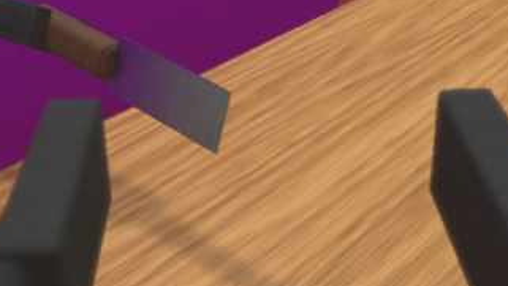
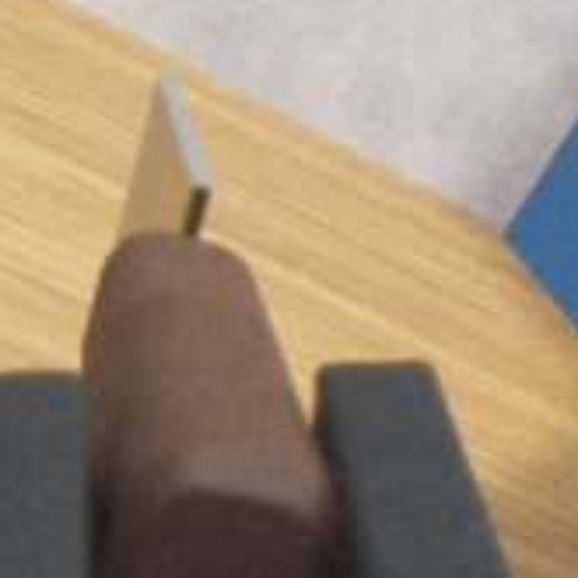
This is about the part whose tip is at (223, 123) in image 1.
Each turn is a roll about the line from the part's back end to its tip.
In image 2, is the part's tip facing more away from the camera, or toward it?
away

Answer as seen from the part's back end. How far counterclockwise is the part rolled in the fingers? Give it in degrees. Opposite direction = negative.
-16

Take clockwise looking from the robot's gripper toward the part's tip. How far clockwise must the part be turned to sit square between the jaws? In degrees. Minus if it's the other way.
-16
